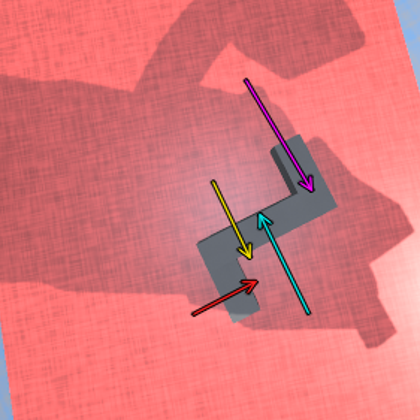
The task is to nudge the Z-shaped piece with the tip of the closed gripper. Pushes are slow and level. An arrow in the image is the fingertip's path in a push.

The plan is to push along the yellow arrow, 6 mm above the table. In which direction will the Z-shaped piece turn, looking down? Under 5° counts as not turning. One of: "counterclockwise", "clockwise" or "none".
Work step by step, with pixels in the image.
The push goes from (213, 182) to (249, 257).
In the image, it goes mostly down.
The center of mass is at (265, 224).
The push's line passes left of the center of mass.
Pushing down, left of the center of mass, turns it counterclockwise.
Answer: counterclockwise
